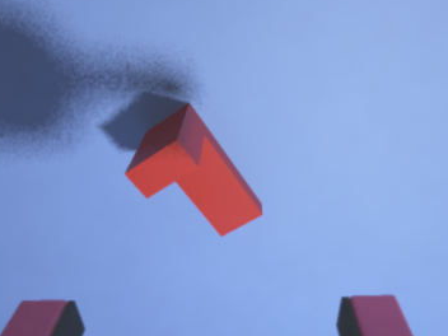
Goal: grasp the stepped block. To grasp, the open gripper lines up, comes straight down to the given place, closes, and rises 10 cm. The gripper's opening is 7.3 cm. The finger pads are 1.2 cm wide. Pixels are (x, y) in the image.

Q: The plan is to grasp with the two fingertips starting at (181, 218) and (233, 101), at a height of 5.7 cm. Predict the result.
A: It slips out as the fingers close.
